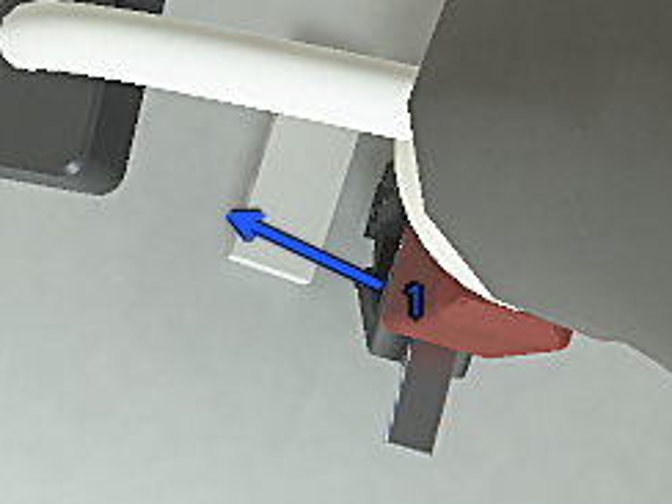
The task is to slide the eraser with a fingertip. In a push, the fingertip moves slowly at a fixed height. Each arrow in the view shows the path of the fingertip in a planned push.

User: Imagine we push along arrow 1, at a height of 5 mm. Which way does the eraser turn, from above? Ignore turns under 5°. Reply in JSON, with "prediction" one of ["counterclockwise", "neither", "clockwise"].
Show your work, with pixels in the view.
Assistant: The push goes from (378, 284) to (234, 216).
In the view, it goes mostly left.
The center of mass is at (300, 172).
The push's line passes below the center of mass.
Pushing left, below the center of mass, turns it clockwise.
Answer: {"prediction": "clockwise"}
